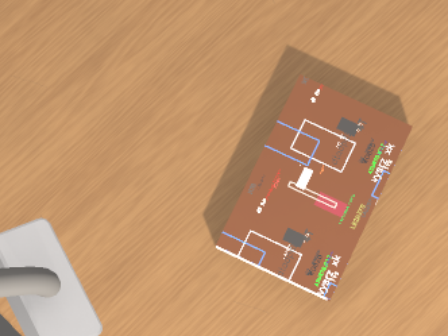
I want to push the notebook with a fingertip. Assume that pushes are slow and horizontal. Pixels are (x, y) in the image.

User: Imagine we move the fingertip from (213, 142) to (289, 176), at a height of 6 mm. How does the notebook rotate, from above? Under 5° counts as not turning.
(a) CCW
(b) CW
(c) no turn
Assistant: c
